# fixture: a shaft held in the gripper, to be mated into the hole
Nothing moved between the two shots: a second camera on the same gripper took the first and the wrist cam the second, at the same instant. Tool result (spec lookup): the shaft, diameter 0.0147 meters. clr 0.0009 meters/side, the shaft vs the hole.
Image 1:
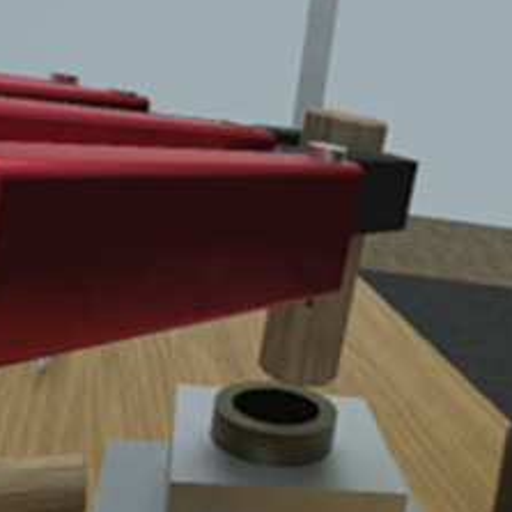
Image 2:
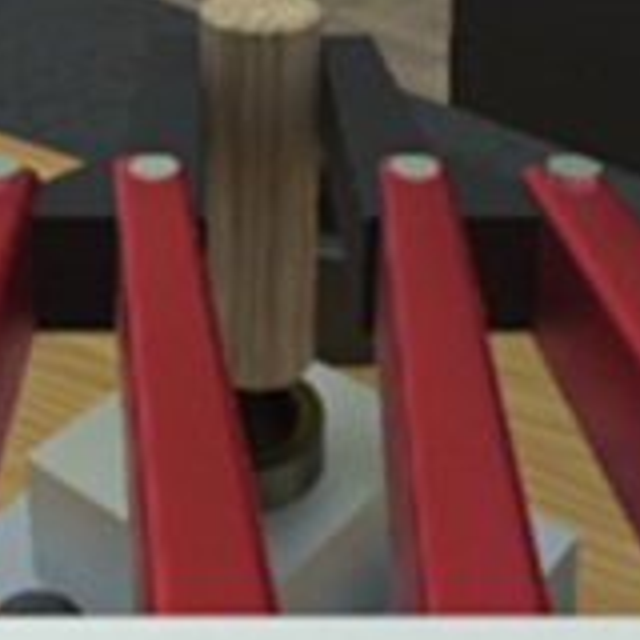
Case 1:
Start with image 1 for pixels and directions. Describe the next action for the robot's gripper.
Tilt the shaft's upper end 2.7° left, pivoting on its tip. Shift the shaft 3 mm left and 1 mm farther from the camera. Then guide it straight in.
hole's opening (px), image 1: [276, 405]
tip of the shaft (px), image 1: [296, 371]
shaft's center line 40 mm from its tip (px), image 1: [339, 158]
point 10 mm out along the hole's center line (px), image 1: [284, 353]
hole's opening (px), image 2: [235, 413]
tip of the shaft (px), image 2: [255, 357]
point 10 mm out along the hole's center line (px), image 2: [233, 345]
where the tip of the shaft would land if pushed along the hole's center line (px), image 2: [257, 407]
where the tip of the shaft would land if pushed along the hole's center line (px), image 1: [290, 410]
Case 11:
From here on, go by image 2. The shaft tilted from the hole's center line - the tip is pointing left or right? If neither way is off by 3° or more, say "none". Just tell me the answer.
none
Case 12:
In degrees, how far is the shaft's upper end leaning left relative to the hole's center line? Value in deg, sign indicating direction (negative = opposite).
-2.2
